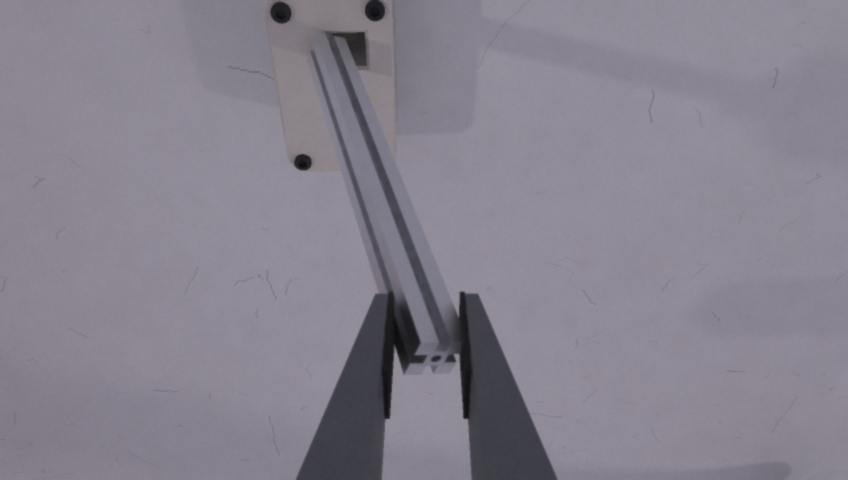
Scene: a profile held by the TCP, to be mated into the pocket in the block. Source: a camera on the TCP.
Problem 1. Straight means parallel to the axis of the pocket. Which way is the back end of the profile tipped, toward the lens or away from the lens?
Away from the lens

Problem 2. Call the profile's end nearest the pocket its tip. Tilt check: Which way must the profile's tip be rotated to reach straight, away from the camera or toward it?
The tip must be rotated 2.5° away from the camera.

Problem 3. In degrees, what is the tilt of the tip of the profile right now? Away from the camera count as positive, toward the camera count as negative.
-2.5°

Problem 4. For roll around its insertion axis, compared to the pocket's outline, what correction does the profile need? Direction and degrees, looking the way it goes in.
Counterclockwise 19.2°

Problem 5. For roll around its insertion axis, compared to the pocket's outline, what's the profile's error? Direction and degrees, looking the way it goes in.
Clockwise 19.2°

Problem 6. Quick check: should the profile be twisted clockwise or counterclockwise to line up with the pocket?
counterclockwise

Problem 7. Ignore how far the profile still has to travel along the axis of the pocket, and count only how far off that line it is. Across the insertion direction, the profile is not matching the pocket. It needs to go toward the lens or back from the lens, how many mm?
Back from the lens, 0.6 mm.

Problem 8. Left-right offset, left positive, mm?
7.1 mm

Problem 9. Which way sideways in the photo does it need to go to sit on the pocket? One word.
right

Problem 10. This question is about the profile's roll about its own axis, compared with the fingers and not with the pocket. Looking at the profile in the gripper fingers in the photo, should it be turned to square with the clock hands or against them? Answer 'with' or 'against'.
against

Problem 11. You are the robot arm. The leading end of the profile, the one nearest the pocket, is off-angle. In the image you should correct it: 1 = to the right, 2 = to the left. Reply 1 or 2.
1
